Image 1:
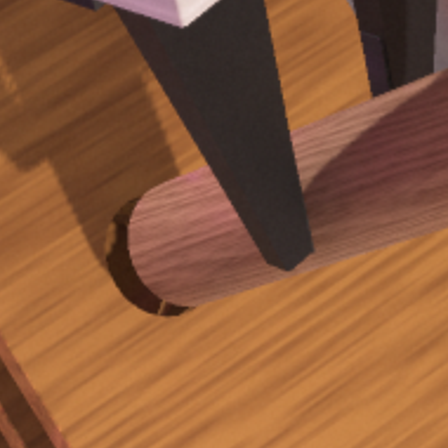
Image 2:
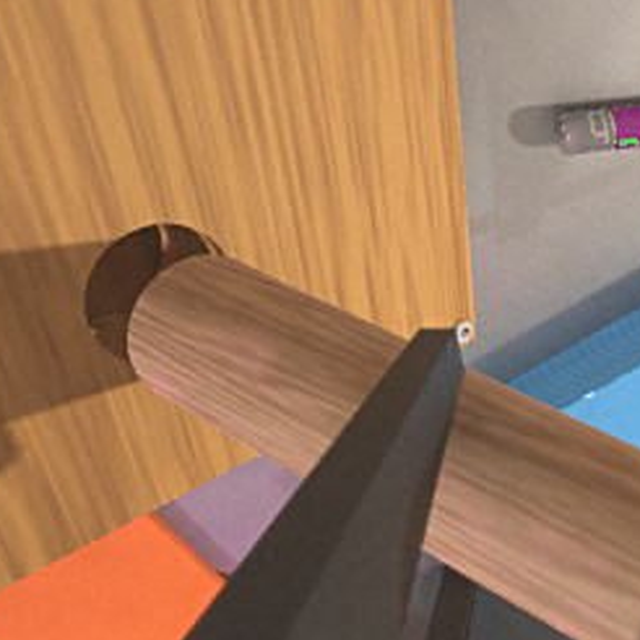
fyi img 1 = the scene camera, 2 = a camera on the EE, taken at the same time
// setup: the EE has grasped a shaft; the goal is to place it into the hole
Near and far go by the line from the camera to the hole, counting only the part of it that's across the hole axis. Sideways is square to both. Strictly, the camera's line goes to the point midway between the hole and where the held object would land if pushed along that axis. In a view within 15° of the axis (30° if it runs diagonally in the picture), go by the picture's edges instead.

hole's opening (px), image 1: (161, 255)
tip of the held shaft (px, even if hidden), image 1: (178, 245)
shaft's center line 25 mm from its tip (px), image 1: (243, 222)
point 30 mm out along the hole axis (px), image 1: (232, 221)
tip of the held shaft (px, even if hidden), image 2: (196, 325)
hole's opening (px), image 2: (163, 296)
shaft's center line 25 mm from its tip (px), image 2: (293, 376)
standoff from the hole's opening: 10.2 mm
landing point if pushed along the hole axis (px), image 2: (163, 304)
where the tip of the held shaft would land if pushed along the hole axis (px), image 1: (155, 256)
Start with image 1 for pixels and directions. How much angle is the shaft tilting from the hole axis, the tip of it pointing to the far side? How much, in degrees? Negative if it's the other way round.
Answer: -1
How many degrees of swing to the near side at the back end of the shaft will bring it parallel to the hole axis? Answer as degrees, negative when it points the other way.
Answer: 1
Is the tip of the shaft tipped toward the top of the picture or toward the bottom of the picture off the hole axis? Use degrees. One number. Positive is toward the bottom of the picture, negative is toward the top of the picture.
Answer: -3
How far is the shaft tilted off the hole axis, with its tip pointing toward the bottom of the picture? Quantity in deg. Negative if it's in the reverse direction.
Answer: -3
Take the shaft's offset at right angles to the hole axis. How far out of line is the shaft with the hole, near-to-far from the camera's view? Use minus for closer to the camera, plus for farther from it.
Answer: -1.5 mm
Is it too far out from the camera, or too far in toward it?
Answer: Too far in toward the camera, 1.5 mm.
